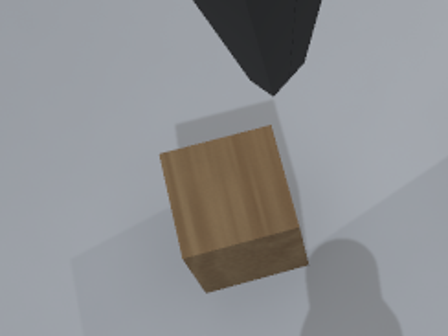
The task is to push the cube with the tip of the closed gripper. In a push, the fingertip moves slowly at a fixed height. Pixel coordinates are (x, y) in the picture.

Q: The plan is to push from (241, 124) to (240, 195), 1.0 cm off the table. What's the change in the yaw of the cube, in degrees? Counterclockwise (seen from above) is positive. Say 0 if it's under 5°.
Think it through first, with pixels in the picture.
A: In the picture, it goes mostly down.
The center of mass is at (237, 212). Projected to the push's height, it's at (242, 222).
The push's line passes through the center of mass.
Pushing down, through the center of mass, slides it with almost no turn.
Answer: 0
